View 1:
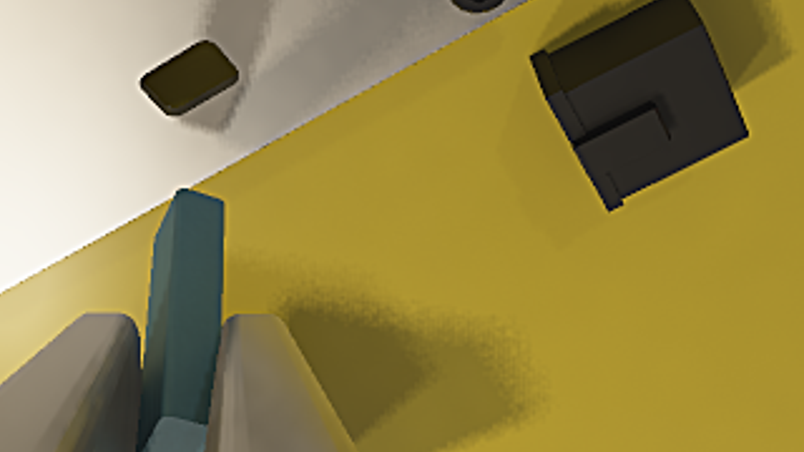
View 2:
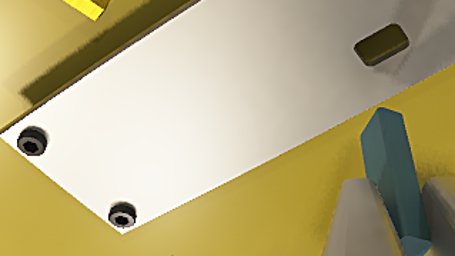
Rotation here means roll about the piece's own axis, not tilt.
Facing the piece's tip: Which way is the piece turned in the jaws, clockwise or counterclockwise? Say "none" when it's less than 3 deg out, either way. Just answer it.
Counterclockwise
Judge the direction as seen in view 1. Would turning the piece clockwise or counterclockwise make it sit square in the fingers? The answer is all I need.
Counterclockwise
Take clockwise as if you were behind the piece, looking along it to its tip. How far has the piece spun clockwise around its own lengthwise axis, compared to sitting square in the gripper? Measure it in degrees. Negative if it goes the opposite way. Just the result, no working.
23
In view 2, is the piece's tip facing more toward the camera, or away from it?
Away
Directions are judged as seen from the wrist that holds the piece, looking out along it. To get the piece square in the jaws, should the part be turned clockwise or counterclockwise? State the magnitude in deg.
Counterclockwise, 23 deg
